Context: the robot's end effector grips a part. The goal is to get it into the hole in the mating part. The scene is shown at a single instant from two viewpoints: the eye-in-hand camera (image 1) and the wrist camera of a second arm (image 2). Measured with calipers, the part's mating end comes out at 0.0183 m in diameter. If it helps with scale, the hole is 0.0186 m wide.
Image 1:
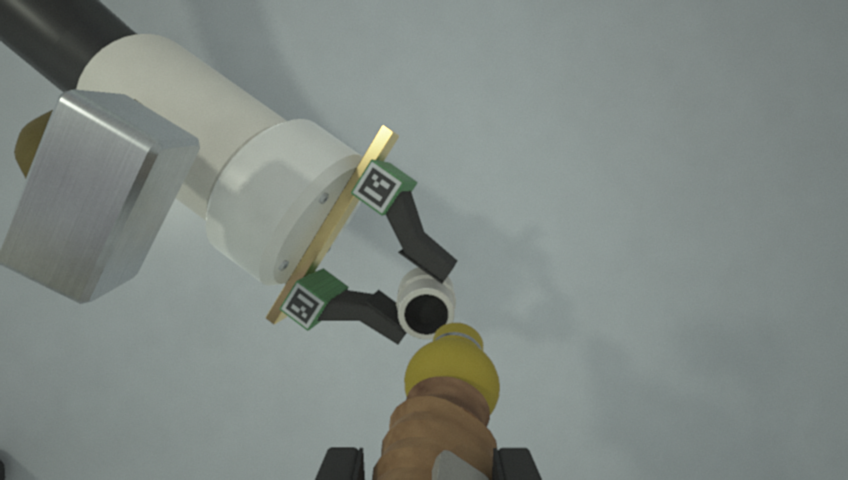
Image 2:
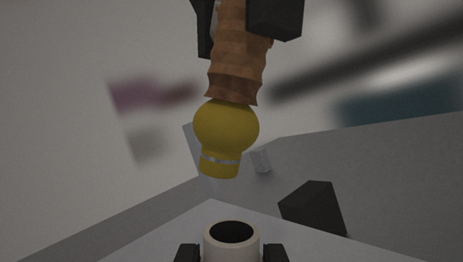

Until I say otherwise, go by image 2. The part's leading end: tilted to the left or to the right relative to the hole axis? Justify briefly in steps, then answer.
Leading end at [217, 171]
50 mm back along its center line: [238, 59]
If it were straight, that would be at [217, 60]
The difference has a component of 20.8 px to the right
At about 2.3 px/mm, that's 20.8 / 2.3 = 9.0 mm
Its back end leans asin(9.0 / 50) = 10° that way, so its leading end points to the left
=> left

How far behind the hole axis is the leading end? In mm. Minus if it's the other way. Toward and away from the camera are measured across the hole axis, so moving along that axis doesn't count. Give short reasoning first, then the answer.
Image 2: leading end at [217, 171], hole at [231, 230]
Image 1: leading end at [458, 343], hole at [426, 314]
Let g be the gap along the axis, d the offset away from image 2's camera, and s the offset to the right in image 2
s ≈ -5.9 mm
In image 2 it looks 24.5 mm out along the axis: 0.88 g + 0.47 d + 0.02 s = 24.5
In image 1 it looks 11.3 mm across the axis (right is positive): 0.85 d - 0.53 s = 11.3
Solving: g = 22.8 mm, d = 9.6 mm
=> 9.6

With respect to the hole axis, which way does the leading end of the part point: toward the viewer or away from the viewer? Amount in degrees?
6° away
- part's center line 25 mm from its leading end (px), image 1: [450, 392]
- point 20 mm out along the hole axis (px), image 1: [426, 339]
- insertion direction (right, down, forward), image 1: [0.00, -0.26, 0.96]
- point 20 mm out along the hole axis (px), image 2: [231, 183]
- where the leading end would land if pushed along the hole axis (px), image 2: [218, 220]
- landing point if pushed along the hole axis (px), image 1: [453, 314]

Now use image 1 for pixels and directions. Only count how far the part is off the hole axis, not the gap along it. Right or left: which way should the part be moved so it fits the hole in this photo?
left

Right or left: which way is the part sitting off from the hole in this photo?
right
